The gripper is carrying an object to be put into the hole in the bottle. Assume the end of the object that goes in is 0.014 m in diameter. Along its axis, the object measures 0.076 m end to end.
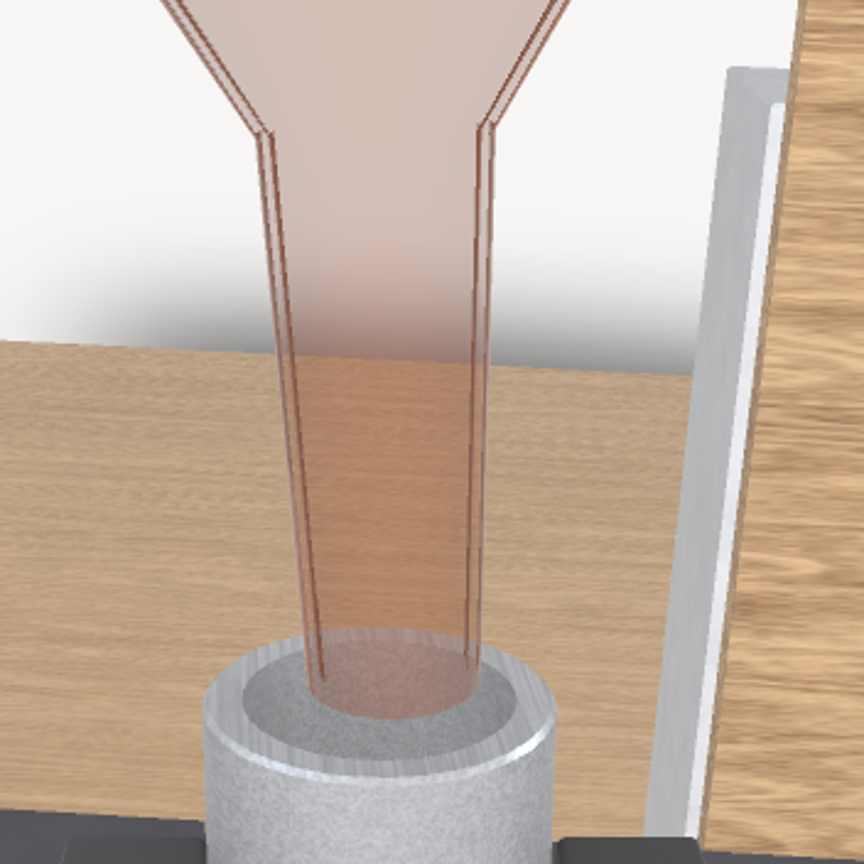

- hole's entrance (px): (378, 696)
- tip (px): (393, 677)
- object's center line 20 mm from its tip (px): (383, 386)
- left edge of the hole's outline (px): (242, 694)
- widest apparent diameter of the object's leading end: 172 px
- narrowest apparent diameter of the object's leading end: 79 px
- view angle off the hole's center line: 64°
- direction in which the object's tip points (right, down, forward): [0.05, 0.93, 0.37]
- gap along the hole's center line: 3.1 mm
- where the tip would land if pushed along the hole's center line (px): (393, 720)
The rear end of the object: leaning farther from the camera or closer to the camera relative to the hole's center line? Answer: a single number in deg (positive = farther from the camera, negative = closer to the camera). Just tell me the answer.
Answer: -2
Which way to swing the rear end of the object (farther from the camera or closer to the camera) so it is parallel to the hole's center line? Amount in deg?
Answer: 2° farther
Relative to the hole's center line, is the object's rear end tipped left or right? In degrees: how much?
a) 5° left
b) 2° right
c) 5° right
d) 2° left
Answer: d
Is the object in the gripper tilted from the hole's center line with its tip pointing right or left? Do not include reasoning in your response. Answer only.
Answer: right
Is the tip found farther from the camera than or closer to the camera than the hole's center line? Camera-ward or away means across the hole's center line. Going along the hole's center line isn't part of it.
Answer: closer
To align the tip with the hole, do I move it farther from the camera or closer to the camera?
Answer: farther
